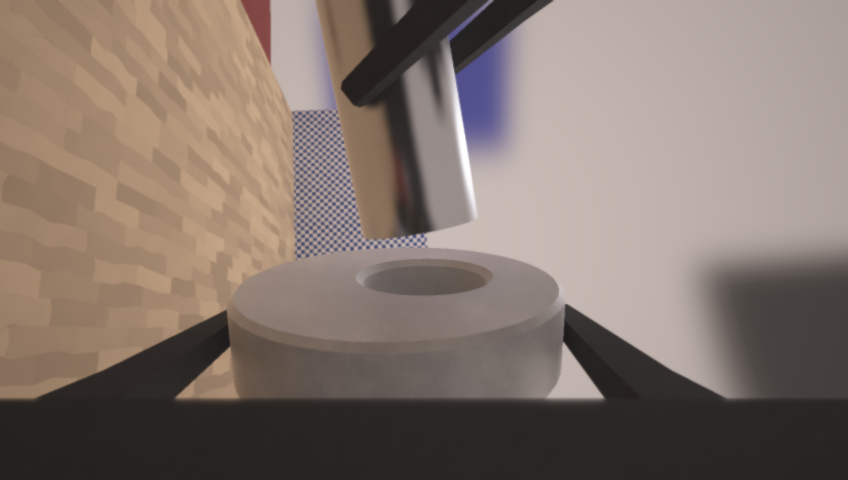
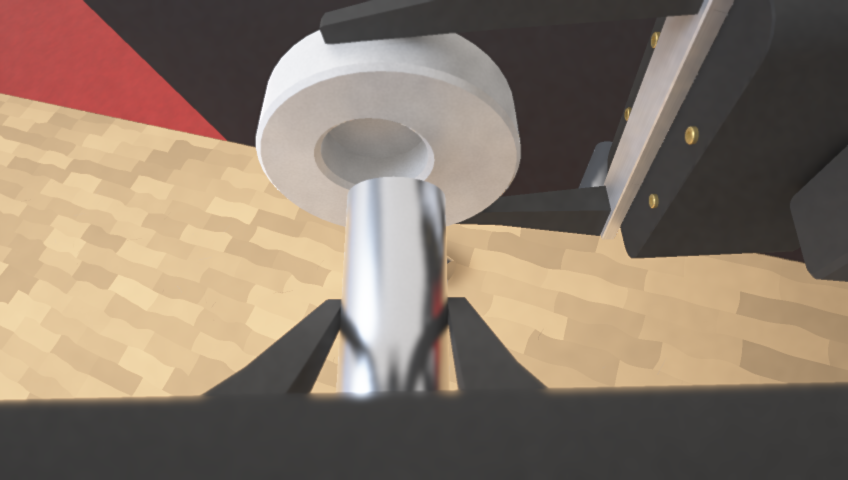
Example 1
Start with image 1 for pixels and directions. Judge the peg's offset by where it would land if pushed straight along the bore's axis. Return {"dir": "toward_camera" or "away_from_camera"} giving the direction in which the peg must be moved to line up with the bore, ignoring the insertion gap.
{"dir": "away_from_camera"}
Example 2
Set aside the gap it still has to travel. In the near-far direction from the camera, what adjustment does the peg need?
Move it farther from the camera.
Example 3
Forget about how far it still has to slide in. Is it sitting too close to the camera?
Yes
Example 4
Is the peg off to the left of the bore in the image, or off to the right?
It's off to the left.
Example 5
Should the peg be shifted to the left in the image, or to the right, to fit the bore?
It should be shifted to the right.
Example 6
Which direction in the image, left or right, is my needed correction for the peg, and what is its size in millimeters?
Right, 1.2 mm
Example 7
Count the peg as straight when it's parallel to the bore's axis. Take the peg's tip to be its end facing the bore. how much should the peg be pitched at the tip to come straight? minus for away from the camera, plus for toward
-2.1°
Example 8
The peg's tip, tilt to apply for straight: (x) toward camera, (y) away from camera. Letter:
y
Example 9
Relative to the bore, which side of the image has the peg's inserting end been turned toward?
Right
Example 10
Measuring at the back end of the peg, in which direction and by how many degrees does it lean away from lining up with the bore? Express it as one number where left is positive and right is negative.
+9.8°
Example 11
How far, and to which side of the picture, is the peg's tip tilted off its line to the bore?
9.8° to the right
